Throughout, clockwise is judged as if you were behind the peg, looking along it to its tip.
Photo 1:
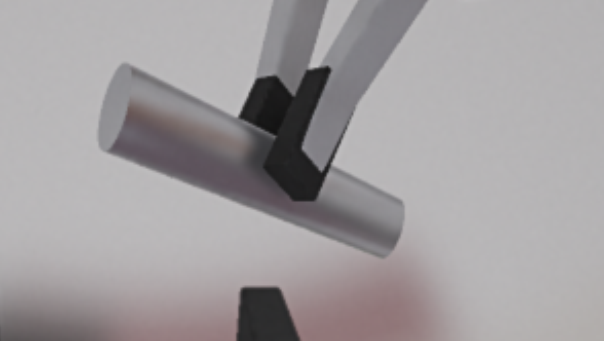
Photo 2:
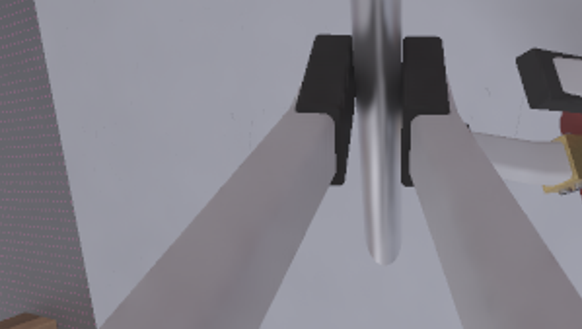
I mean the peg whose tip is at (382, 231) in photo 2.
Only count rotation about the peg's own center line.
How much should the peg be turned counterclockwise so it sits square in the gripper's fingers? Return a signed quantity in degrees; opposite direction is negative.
-6
